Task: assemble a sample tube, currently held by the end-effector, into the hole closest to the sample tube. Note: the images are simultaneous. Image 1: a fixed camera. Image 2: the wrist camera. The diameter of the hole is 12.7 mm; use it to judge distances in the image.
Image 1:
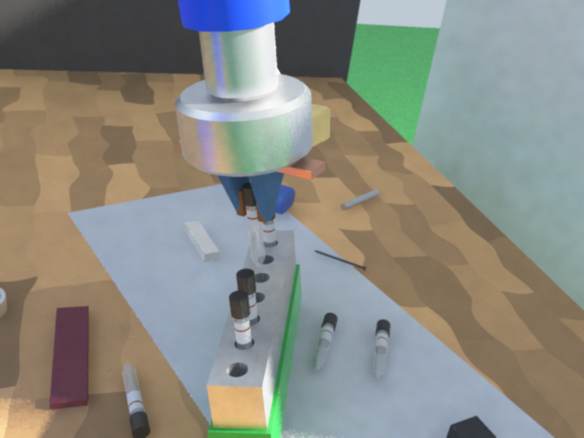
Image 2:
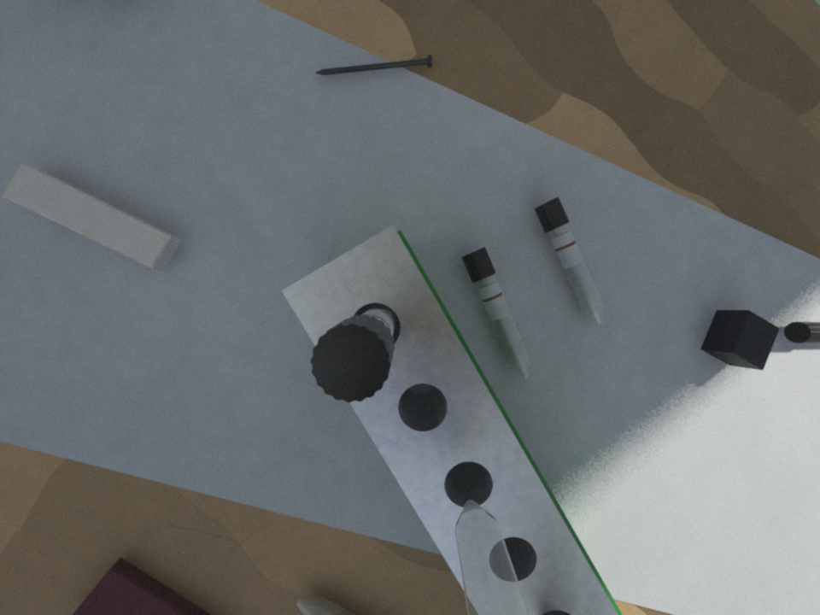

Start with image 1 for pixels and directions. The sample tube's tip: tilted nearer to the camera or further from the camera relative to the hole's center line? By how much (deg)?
Nearer, 1 degree

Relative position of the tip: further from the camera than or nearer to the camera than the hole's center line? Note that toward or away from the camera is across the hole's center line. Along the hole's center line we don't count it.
Further

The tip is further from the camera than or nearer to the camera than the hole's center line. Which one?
Further
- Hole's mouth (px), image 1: x=261, y=277
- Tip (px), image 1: x=259, y=267
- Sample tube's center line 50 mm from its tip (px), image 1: x=252, y=205
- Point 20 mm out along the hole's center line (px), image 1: x=258, y=254
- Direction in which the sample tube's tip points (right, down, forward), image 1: [0.07, 0.88, 0.47]
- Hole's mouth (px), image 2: x=468, y=484
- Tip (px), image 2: x=470, y=504
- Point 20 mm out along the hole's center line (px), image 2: x=485, y=544
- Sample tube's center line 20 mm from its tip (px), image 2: x=488, y=578
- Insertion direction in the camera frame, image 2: [0.01, -0.07, 1.00]
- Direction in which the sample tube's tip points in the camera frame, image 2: [0.03, -0.06, 1.00]
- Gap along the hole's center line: 8.5 mm
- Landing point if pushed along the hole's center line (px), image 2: x=464, y=482
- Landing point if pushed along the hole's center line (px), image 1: x=260, y=277
